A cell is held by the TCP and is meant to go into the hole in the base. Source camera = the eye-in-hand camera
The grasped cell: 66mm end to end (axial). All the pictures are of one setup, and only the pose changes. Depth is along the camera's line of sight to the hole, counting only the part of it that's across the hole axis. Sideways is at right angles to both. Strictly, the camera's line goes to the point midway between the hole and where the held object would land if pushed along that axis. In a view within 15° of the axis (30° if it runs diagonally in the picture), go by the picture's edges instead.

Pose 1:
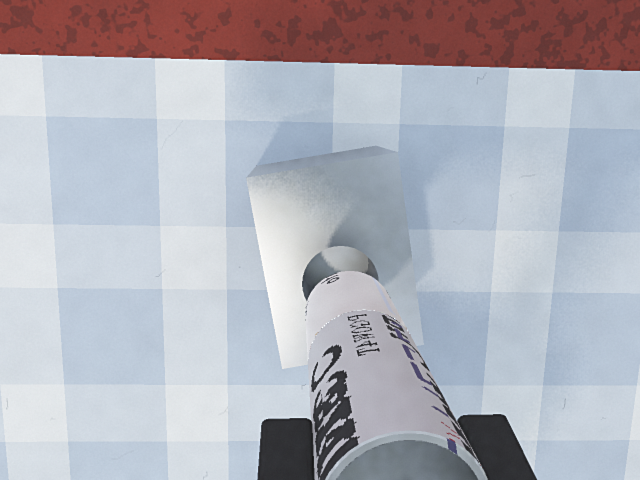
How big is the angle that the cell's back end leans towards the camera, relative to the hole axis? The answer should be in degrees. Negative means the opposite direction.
0.0
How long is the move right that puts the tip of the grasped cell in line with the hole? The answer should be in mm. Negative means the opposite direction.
0.0
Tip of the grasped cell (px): [348, 312]
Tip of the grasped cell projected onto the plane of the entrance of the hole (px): [340, 283]

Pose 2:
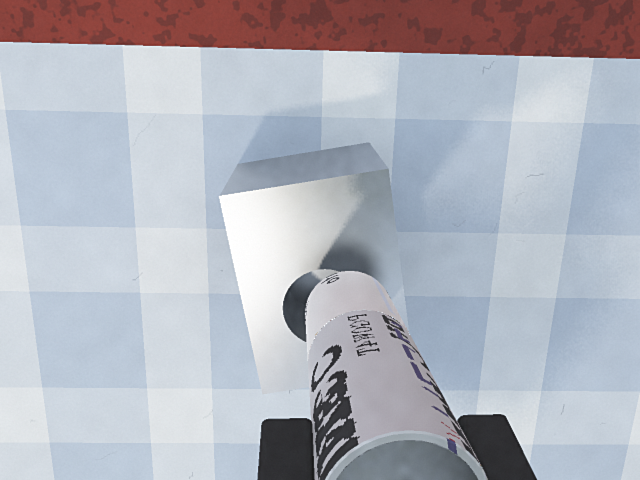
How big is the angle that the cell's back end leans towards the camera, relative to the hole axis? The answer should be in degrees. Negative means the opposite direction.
+6.1
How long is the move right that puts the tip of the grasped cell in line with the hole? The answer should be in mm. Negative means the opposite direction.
-5.2
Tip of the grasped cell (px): [348, 312]
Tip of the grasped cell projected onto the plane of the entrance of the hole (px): [345, 293]

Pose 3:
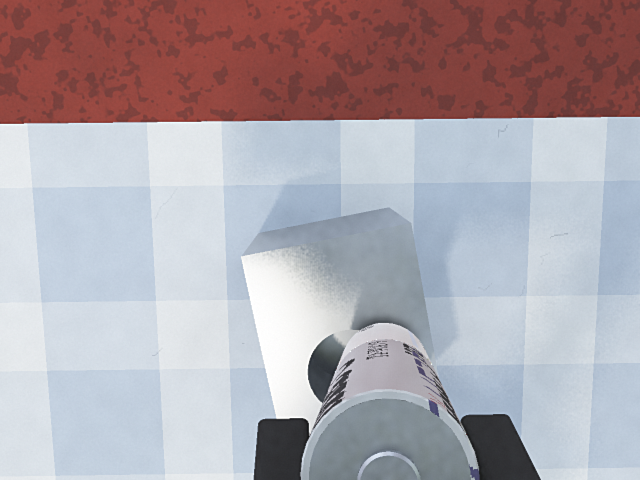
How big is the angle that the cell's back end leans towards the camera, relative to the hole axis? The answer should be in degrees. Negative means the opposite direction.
+11.2
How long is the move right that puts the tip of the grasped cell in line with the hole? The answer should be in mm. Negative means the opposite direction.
-7.3
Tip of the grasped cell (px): [384, 366]
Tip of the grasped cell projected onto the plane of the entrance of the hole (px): [382, 360]

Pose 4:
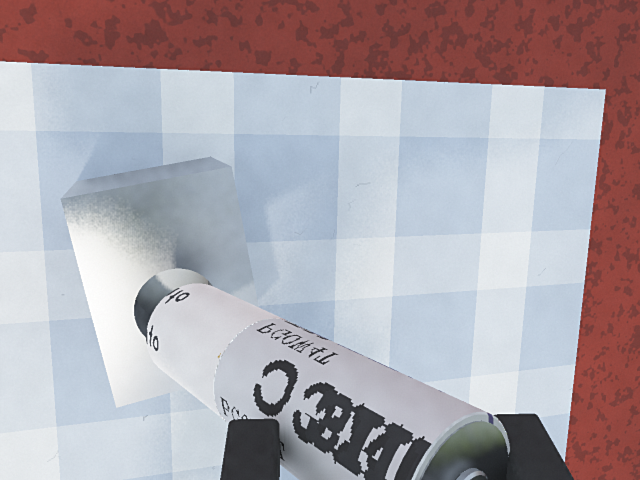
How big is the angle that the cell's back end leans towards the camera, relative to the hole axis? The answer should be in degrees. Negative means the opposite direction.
-4.2
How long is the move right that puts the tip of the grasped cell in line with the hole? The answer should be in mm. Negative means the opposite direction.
-1.7
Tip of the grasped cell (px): [191, 329]
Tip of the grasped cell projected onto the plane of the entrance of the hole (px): [181, 296]

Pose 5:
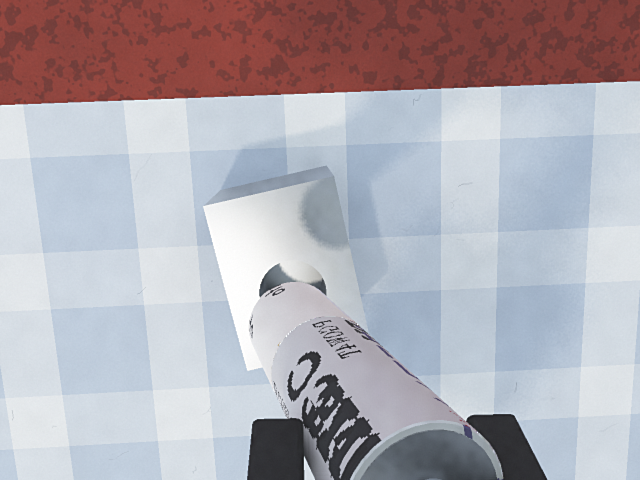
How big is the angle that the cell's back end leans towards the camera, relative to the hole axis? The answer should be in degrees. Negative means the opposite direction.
+2.7
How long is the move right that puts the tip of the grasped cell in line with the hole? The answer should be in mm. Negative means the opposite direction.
+0.1
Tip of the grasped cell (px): [292, 324]
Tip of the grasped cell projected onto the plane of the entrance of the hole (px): [292, 271]

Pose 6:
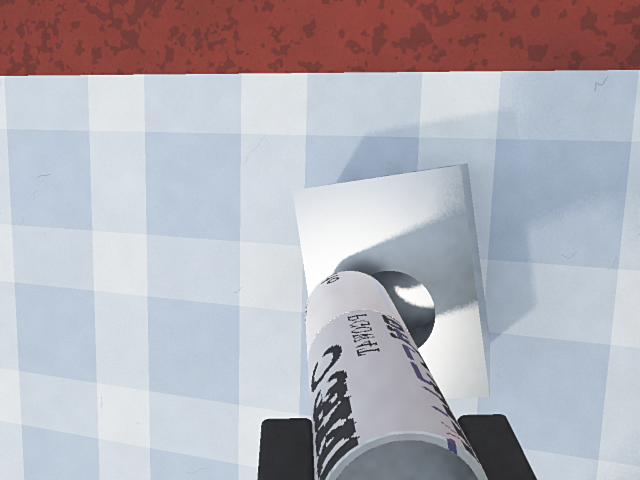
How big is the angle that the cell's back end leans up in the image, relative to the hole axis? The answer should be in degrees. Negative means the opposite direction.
-3.3
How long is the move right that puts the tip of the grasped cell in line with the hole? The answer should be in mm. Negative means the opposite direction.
+7.9
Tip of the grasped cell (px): [348, 312]
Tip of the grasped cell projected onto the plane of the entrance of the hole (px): [355, 305]

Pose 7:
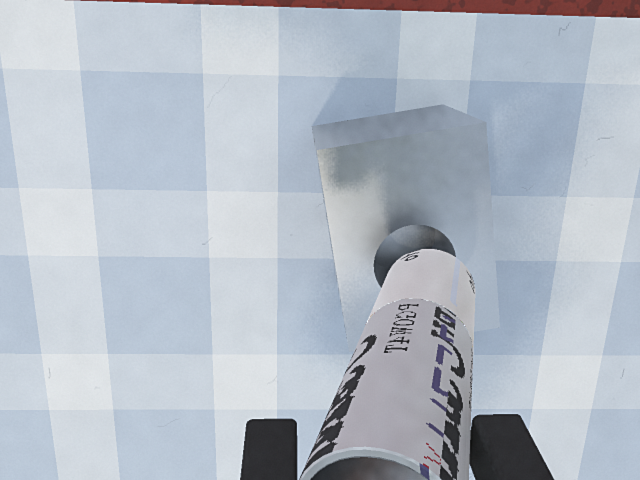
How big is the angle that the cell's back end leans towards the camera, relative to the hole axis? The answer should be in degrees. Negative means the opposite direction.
+9.2
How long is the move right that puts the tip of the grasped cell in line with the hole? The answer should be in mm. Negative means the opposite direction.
0.0
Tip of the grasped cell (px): [429, 290]
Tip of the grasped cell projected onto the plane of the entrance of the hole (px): [415, 264]

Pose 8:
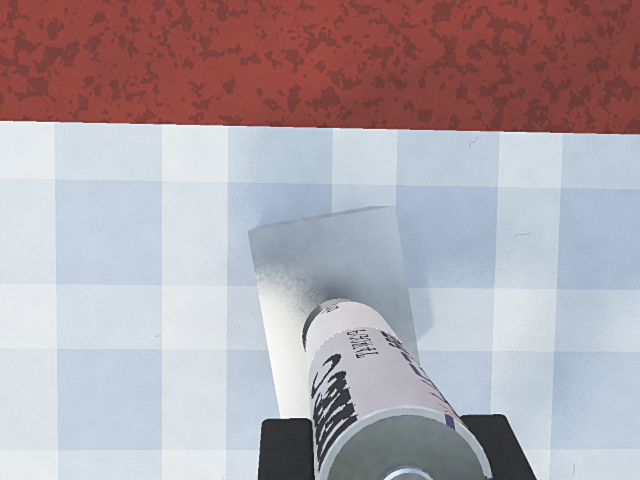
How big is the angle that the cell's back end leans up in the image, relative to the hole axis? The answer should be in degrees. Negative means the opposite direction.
0.0
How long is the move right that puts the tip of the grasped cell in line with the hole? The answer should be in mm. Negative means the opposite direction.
-0.1
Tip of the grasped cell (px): [348, 344]
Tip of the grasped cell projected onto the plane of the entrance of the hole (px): [340, 323]
